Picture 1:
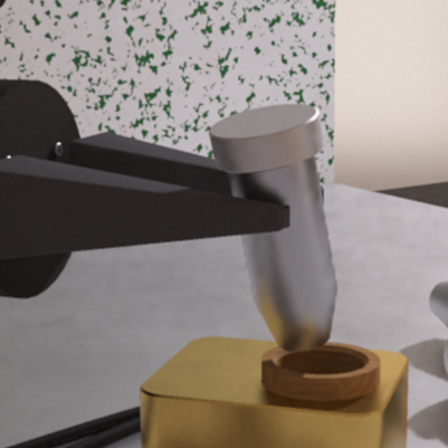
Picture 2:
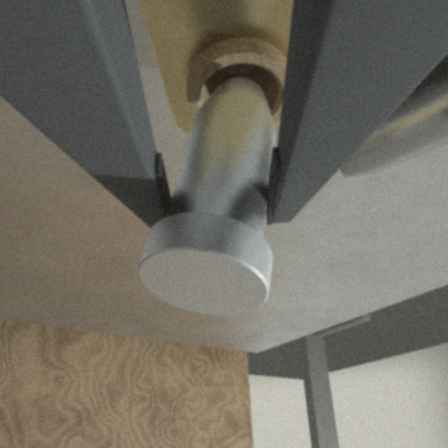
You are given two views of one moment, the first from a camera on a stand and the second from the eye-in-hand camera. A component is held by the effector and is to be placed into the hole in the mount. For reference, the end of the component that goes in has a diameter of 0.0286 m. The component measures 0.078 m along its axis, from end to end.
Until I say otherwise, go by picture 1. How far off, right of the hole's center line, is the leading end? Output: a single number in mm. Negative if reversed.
-6
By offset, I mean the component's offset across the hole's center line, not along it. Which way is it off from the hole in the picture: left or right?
Left
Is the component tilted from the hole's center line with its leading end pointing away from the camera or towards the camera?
away
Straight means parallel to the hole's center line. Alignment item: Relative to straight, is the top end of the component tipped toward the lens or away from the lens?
The top end is tipped 9° toward the lens.
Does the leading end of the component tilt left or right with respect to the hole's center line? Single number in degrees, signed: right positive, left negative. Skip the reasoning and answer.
+10
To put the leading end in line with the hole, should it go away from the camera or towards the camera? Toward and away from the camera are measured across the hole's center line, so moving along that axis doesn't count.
towards
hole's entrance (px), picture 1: (320, 359)
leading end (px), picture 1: (304, 339)
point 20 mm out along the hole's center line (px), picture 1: (320, 302)
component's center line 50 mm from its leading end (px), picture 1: (278, 201)
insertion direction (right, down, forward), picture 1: [0.01, 0.98, 0.22]
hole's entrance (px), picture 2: (240, 99)
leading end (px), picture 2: (240, 100)
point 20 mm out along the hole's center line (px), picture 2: (243, 140)
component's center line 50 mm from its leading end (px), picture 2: (218, 206)
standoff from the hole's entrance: 7 mm
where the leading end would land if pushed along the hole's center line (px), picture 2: (239, 87)
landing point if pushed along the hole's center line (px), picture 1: (304, 357)
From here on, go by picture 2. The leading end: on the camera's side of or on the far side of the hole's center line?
camera's side
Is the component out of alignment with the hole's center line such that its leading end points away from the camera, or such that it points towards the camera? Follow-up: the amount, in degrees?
away, 8°
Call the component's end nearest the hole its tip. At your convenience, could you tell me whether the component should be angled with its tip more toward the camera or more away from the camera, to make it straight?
Toward
